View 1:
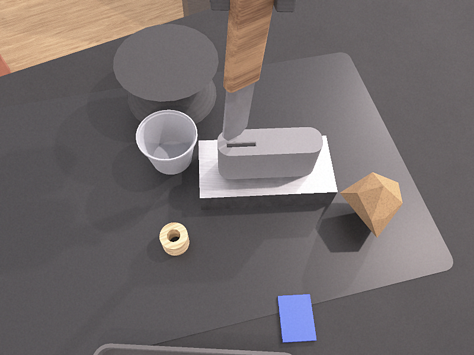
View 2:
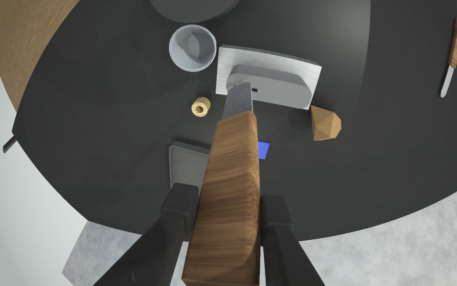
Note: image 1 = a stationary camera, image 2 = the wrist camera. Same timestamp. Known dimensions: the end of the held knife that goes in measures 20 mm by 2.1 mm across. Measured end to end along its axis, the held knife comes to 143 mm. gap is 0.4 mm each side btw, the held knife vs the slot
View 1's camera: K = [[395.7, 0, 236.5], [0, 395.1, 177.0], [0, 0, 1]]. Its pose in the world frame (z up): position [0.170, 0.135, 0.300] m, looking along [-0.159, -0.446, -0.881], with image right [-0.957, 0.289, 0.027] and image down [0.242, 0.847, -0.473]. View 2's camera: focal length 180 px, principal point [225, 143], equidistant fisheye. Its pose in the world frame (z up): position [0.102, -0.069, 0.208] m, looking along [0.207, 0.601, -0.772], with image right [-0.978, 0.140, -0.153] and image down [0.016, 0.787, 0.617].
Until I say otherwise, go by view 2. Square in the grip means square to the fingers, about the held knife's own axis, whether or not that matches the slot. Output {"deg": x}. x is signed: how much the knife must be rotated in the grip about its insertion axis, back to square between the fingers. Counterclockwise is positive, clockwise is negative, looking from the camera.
{"deg": -30}
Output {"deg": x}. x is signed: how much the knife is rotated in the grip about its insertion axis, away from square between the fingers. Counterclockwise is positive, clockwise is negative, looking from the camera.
{"deg": 30}
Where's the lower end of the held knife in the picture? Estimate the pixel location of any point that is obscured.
[239, 84]
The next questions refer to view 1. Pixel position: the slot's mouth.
[241, 144]
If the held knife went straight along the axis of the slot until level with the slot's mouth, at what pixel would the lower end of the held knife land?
[233, 139]
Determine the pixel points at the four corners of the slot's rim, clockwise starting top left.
[226, 143], [255, 142], [255, 145], [226, 146]
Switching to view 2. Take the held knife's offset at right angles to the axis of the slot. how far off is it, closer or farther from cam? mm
closer, 4.1 mm
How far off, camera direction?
4.1 mm too close to the camera.
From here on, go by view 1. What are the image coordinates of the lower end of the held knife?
[233, 137]
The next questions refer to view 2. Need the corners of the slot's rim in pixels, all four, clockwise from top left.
[233, 85], [257, 89], [256, 92], [233, 88]
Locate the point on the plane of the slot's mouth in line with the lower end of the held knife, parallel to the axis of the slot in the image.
[240, 83]
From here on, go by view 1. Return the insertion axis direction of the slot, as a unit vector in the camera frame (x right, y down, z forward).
[-0.03, 0.47, 0.88]
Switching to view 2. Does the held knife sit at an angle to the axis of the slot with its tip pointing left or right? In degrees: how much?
Left, 3 deg
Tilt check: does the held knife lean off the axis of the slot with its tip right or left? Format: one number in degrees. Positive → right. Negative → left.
-3
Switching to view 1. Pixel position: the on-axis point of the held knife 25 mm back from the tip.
[236, 116]
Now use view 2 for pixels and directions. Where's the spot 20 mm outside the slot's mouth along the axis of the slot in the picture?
[243, 97]
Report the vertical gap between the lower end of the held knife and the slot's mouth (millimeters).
3.3 mm
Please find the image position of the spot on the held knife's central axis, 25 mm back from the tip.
[238, 96]
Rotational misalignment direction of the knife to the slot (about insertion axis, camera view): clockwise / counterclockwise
counterclockwise
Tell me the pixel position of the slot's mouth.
[245, 88]
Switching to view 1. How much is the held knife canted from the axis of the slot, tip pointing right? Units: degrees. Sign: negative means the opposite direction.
-3
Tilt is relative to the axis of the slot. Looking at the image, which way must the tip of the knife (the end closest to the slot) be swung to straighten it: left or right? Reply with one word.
right
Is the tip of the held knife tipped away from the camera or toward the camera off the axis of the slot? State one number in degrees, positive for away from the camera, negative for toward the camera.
0
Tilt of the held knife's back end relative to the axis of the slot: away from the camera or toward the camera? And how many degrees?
0 deg
